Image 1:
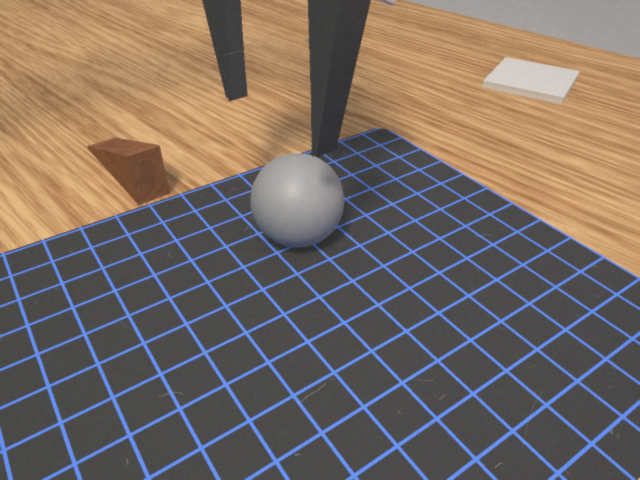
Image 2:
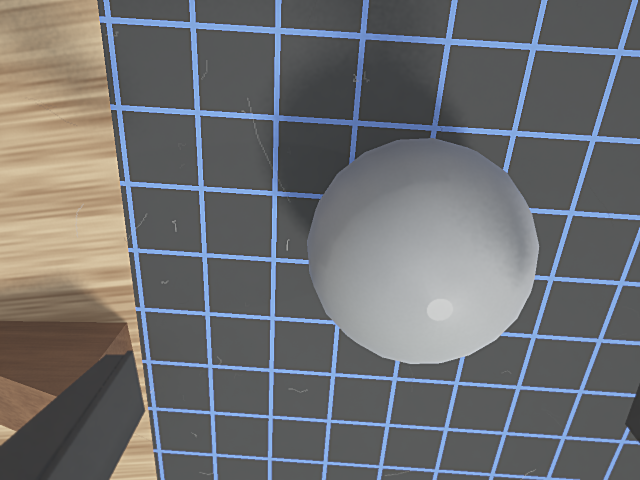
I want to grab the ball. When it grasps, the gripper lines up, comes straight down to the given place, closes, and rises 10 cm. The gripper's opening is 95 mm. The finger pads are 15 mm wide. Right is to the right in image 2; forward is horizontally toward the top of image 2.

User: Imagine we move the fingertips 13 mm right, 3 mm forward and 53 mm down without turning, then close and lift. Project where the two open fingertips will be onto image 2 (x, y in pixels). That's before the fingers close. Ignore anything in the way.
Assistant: (252, 252) and (575, 257)

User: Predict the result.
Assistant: It's held firmly, and lifts cleanly.
